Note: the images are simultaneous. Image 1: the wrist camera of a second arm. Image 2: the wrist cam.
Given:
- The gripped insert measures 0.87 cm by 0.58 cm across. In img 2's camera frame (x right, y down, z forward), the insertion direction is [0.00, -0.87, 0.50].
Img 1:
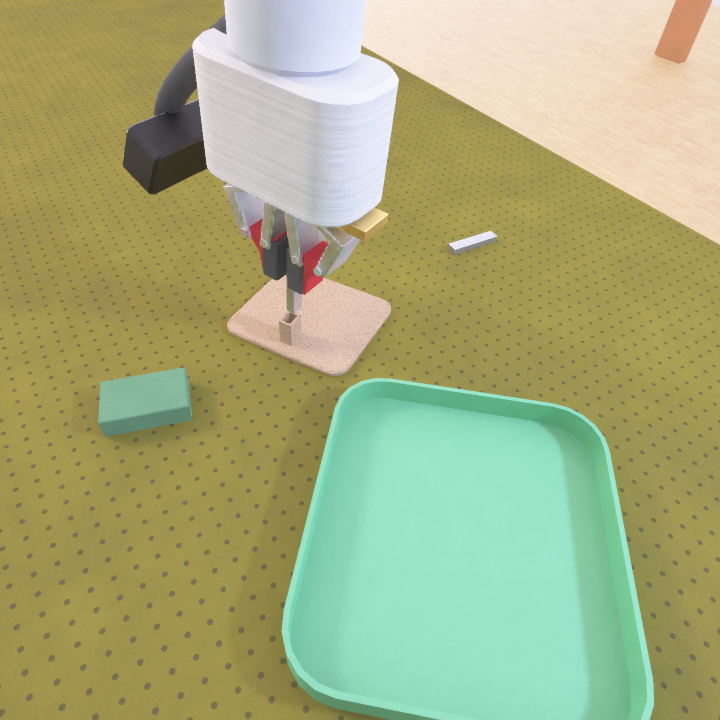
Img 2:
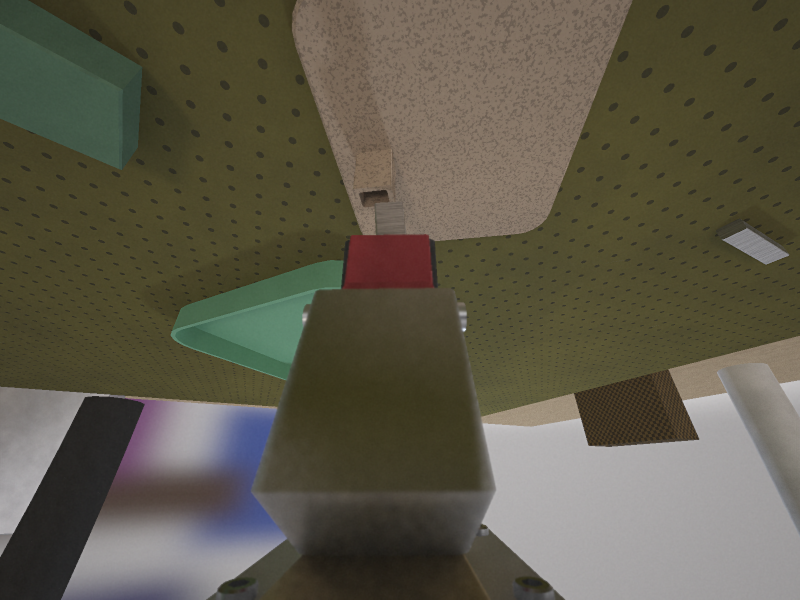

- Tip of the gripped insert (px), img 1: [294, 308]
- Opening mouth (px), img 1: [289, 317]
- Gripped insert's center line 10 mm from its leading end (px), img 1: [294, 295]
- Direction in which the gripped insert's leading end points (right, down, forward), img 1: [-0.08, 0.73, 0.67]
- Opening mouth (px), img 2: [374, 198]
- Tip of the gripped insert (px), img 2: [389, 209]
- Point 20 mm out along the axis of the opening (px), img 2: [371, 248]
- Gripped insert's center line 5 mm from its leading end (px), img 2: [390, 221]
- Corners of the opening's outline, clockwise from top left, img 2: [358, 192], [387, 189], [390, 204], [363, 207]
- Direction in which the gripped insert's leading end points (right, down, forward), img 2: [-0.08, -0.86, 0.50]
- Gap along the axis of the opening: 5 mm
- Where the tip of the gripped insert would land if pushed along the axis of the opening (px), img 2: [389, 199]
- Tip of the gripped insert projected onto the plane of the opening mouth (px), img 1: [294, 314]
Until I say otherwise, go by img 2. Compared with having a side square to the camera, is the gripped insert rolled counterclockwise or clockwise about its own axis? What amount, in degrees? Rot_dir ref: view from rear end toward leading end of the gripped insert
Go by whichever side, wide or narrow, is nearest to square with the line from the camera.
1° clockwise
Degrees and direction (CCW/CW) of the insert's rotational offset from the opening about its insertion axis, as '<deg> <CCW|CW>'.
7 CW
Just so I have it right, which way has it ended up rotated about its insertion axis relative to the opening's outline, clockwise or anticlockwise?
Clockwise
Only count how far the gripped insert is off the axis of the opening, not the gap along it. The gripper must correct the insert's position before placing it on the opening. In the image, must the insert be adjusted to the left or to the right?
To the left
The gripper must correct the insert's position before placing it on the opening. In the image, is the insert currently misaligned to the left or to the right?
To the right
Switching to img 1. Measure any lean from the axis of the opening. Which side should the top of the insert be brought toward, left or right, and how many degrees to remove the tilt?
Left, 3°
